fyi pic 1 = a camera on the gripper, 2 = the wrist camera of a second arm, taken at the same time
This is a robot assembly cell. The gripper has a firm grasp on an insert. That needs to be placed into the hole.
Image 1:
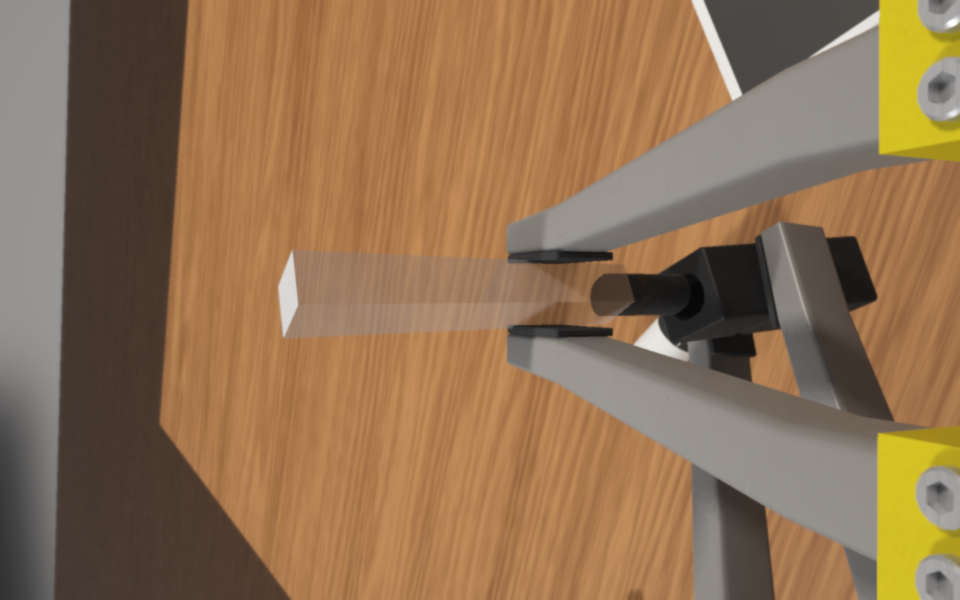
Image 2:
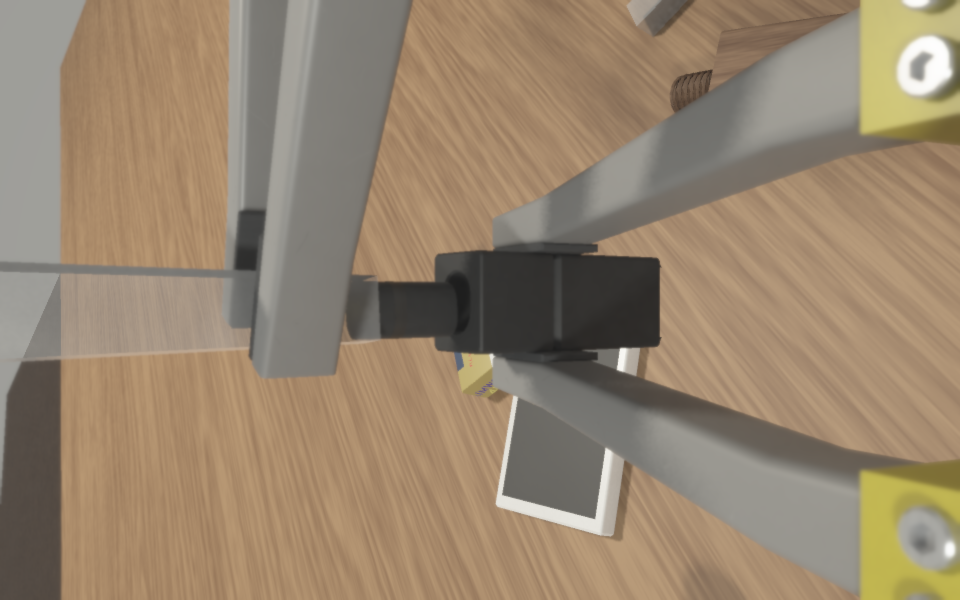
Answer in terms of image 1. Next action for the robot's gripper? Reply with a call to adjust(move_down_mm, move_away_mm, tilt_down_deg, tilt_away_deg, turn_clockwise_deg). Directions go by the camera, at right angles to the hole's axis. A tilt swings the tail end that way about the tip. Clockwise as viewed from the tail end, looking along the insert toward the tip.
adjust(0.7, -1.5, 5, -2, 6)

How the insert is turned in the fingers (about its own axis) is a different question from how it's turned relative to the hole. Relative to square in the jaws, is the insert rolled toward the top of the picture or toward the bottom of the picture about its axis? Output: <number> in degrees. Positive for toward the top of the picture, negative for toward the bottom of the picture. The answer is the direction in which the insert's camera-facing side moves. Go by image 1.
26
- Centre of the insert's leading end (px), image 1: [676, 294]
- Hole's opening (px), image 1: [685, 297]
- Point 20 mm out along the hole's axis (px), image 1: [606, 305]
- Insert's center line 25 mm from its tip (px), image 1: [573, 294]
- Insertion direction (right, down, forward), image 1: [0.90, -0.09, 0.43]
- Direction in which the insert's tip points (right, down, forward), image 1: [0.92, 0.00, 0.40]
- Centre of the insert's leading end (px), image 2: [448, 309]
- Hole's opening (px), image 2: [456, 302]
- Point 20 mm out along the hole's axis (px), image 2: [356, 302]
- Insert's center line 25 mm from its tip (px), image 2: [314, 310]
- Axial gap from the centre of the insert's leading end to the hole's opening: 1.1 mm
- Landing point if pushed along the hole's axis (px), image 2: [453, 309]
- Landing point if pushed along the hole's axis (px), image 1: [680, 294]

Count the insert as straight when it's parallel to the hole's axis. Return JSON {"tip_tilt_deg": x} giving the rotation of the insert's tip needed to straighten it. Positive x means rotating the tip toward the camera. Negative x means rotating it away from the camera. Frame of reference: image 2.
{"tip_tilt_deg": -5}
